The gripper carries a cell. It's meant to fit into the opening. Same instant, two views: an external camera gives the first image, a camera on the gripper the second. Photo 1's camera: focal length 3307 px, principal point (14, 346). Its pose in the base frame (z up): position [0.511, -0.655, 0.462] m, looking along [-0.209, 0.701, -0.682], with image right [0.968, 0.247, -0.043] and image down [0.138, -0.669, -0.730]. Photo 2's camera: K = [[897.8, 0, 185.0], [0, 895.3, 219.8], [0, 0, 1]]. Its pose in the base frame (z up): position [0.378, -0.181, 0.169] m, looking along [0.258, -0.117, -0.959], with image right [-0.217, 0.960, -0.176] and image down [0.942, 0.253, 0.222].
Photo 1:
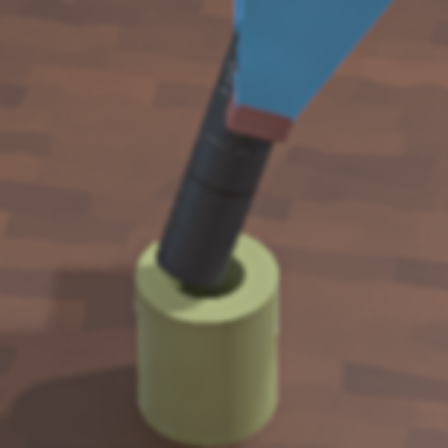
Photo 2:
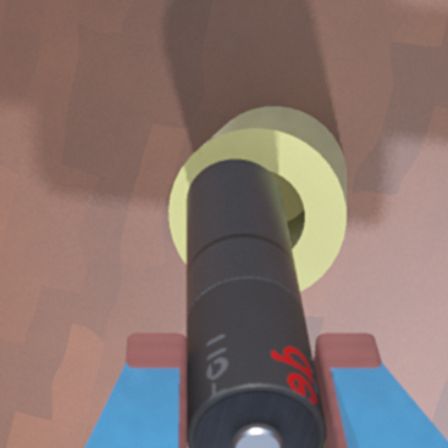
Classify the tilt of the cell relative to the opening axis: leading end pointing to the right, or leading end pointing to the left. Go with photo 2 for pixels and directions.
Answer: Left

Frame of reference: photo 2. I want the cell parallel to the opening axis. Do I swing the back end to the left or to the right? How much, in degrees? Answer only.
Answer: Left, 9.6°

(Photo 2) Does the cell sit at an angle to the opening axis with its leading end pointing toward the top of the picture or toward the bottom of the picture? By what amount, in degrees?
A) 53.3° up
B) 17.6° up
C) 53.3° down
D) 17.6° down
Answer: B

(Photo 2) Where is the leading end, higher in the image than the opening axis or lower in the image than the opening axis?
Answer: Higher

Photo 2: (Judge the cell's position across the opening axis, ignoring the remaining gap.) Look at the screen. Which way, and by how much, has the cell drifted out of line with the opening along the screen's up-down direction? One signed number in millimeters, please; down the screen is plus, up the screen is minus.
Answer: -3.4 mm
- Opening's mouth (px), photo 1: (207, 274)
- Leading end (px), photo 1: (189, 267)
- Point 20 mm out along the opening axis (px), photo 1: (206, 196)
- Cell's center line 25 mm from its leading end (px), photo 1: (228, 159)
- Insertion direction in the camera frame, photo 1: [0.04, 0.73, 0.68]
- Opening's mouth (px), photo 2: (256, 216)
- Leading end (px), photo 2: (233, 200)
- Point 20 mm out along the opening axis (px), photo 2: (241, 249)
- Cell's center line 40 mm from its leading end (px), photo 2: (250, 375)
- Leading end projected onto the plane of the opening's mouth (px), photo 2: (237, 194)
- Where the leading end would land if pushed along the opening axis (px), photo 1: (189, 284)

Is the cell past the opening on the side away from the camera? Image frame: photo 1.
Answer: No

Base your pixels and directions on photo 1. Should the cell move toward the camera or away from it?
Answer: away

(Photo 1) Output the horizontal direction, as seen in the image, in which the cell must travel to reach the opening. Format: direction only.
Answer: right

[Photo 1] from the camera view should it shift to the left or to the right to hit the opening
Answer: to the right
